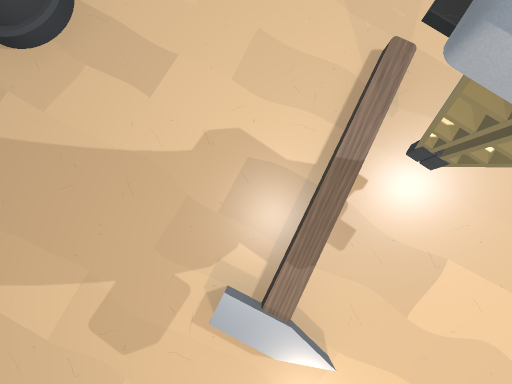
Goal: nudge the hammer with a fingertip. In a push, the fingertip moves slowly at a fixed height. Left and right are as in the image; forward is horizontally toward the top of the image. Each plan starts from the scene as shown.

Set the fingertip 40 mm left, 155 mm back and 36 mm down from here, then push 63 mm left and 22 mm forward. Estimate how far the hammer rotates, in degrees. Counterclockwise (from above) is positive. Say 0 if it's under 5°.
-25

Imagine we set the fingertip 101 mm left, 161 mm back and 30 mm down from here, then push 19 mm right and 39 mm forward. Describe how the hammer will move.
It slides, and turns counterclockwise by about 15° (seen from above).

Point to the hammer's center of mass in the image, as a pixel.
(275, 303)

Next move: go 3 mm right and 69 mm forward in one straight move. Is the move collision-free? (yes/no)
yes

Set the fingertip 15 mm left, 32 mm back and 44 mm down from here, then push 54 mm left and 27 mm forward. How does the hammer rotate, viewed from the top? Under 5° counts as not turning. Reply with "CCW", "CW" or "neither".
CCW

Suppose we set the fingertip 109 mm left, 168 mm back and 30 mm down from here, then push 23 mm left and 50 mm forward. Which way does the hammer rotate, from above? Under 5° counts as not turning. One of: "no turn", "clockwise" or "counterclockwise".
clockwise

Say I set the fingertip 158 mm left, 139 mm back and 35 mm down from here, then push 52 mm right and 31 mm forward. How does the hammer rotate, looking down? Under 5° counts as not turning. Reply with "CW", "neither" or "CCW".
CW

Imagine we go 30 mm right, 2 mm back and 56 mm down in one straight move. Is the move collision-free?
No.

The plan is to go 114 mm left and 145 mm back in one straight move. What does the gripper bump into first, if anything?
Nothing

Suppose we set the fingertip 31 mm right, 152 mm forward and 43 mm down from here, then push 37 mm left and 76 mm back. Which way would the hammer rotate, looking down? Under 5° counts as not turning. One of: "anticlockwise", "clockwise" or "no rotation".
no rotation

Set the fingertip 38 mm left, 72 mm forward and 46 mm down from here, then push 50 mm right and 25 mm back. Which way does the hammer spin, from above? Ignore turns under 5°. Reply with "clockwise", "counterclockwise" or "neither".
clockwise

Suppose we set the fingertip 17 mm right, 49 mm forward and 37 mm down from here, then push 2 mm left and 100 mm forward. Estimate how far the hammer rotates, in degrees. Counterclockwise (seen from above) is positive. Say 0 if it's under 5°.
0

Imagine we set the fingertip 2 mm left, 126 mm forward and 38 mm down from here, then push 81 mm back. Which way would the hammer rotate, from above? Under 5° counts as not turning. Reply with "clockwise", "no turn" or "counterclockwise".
clockwise

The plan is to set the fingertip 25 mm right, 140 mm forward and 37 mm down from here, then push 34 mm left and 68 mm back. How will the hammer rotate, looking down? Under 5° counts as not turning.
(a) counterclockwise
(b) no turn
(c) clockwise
b

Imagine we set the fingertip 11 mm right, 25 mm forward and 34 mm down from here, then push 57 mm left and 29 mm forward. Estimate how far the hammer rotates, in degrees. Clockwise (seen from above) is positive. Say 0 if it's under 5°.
-16
